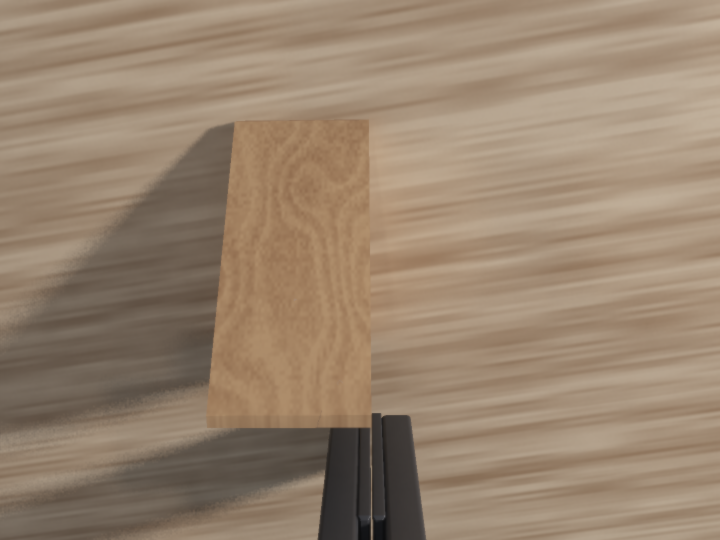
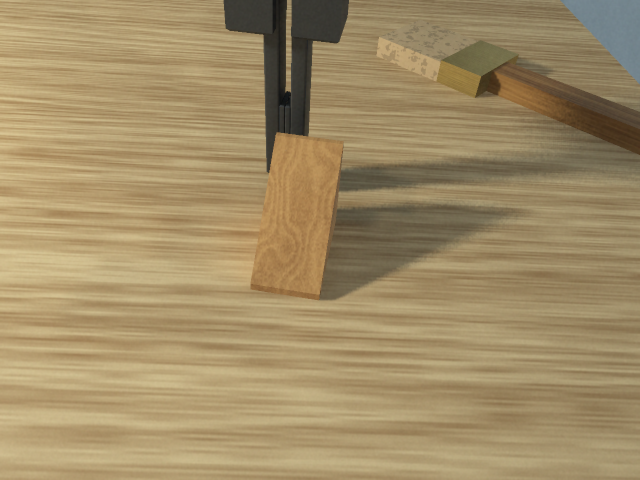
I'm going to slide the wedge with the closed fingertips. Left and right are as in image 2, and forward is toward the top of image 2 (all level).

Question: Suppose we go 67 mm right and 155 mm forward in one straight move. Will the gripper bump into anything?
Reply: Yes
